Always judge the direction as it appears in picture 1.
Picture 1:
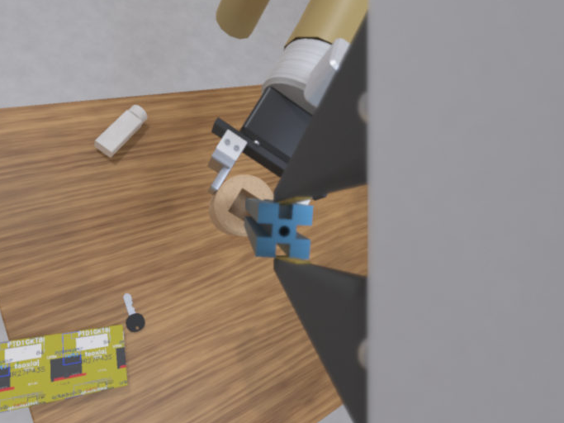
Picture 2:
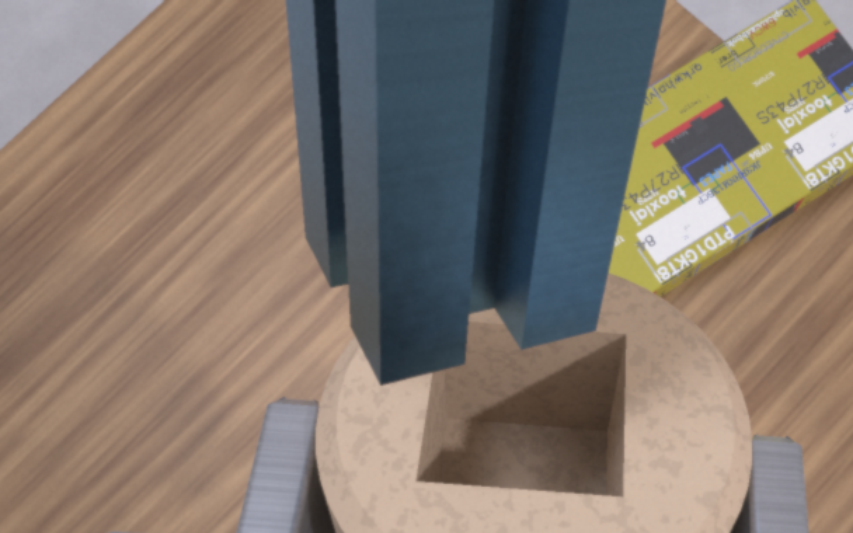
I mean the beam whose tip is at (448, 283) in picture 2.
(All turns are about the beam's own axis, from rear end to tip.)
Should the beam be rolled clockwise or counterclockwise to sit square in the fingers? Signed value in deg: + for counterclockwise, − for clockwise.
3
